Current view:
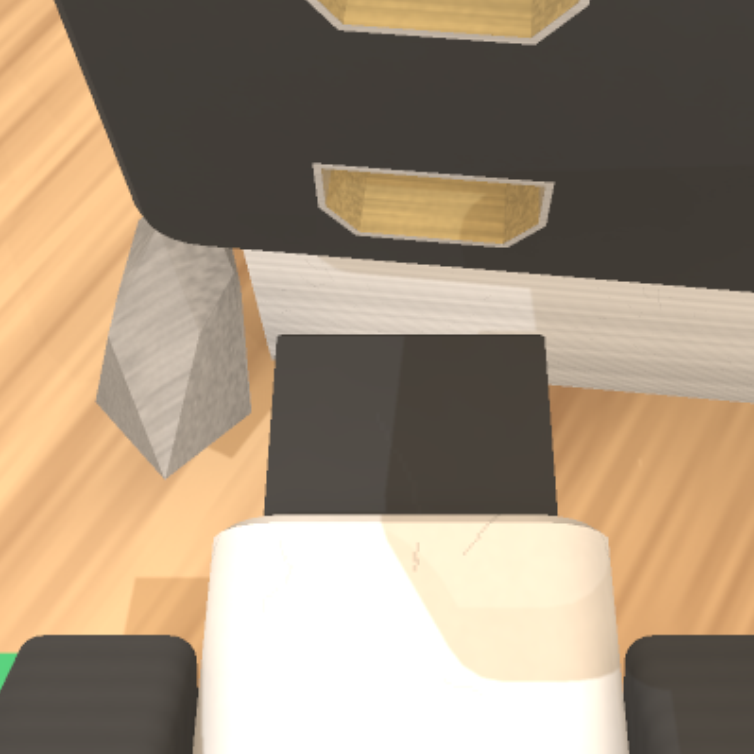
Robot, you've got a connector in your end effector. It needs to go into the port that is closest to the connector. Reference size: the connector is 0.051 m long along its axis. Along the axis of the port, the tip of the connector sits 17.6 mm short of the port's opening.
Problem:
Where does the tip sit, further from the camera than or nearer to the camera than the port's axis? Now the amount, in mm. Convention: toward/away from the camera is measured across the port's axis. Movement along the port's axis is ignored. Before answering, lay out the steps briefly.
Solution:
Tip at (410, 364), port at (431, 208)
Gap along the axis ≈ 17.6 mm
Pushed straight in, it lands at (431, 152)
Its miss has a component of 56.3 px nearer to the camera
Scale that way ≈ 6.05 px/mm
Offset = 56.3 / 6.05 = 9.3 mm
So: 9.3 mm nearer

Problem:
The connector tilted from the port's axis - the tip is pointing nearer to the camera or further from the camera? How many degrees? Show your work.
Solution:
Tip at (410, 364)
20 mm back along its center line: (410, 677)
If it were straight, that would be at (380, 678)
The difference has a component of 2.0 px nearer to the camera
At about 2.58 px/mm, that's 2.0 / 2.58 = 0.8 mm
Its rear end leans asin(0.8 / 20) = 2° that way, so its tip points further from the camera
So: 2° further

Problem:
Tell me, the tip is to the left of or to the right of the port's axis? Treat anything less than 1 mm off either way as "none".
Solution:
none

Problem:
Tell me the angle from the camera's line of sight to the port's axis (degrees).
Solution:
61

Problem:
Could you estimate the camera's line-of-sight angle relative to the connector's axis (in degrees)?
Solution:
67

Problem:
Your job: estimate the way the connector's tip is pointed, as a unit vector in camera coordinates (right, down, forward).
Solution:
[0.00, -0.79, 0.61]
